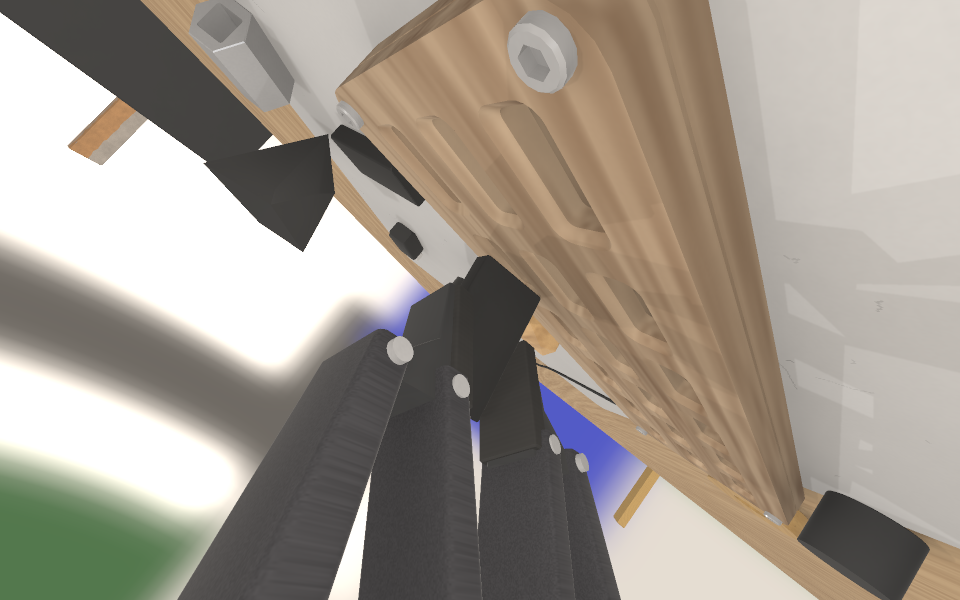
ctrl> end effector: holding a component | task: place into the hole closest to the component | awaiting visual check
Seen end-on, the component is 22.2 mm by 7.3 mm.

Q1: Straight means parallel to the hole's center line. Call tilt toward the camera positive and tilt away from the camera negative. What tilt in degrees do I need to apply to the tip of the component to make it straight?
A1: +9°
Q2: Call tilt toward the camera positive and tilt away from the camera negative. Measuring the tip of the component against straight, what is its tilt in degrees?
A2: -9°
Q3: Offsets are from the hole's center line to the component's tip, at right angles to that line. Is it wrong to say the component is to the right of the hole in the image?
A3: No
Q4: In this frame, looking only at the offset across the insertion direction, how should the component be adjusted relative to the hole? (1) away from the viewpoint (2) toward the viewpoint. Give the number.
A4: 2
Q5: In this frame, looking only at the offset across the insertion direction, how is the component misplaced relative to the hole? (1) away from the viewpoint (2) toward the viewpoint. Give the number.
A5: 1
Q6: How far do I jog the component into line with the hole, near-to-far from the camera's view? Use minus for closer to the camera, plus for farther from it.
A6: -2 mm
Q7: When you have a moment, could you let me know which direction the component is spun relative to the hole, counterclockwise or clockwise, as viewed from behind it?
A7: Counterclockwise
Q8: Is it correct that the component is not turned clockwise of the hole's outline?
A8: Yes
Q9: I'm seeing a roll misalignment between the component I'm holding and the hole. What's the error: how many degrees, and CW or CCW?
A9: 13° CCW
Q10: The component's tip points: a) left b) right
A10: a
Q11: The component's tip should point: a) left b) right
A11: b
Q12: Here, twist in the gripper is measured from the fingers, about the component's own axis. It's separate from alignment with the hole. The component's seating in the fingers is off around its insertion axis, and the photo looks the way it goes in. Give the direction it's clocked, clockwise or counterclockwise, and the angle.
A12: counterclockwise, 10°
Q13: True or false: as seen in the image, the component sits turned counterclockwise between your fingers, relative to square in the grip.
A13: True
